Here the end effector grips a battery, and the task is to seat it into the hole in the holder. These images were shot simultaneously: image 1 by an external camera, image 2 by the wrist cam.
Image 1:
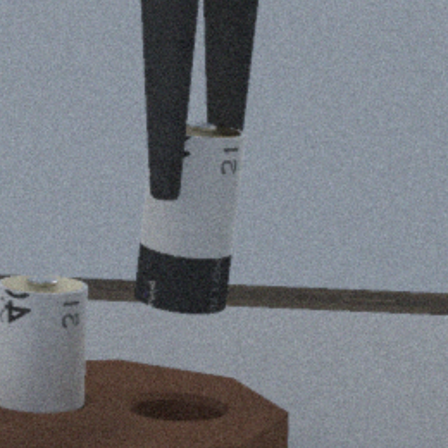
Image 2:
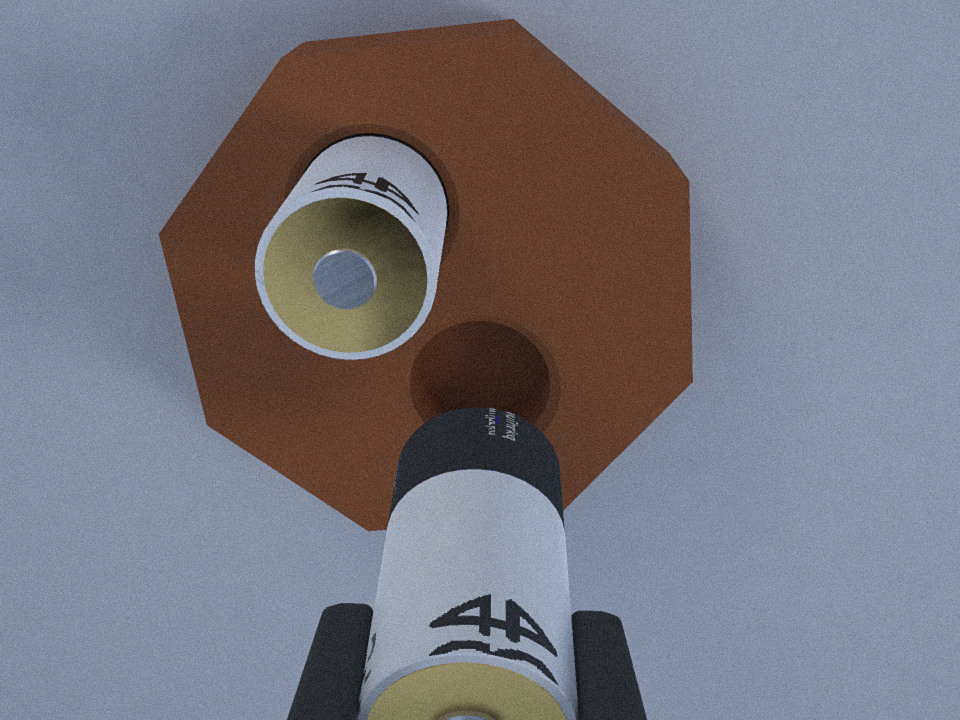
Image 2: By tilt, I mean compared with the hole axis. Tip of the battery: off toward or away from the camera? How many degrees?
Toward, 5.5°
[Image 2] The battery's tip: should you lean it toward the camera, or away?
away
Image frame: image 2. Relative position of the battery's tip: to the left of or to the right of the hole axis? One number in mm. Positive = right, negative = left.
0
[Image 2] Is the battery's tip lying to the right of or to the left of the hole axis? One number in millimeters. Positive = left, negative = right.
0
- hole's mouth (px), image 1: [175, 406]
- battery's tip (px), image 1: [179, 301]
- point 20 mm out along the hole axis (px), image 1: [177, 336]
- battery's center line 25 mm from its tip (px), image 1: [189, 215]
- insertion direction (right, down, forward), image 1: [-0.03, 1.00, 0.04]
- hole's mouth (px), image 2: [479, 390]
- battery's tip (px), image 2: [478, 474]
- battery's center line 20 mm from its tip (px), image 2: [475, 559]
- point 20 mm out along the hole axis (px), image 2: [478, 443]
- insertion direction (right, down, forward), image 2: [0.01, -0.42, 0.91]
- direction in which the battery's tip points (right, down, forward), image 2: [0.03, -0.50, 0.86]
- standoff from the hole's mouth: 30 mm
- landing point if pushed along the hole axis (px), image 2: [481, 390]
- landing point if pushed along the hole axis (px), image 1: [176, 405]
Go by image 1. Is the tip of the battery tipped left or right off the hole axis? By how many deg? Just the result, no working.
4.5 degrees left
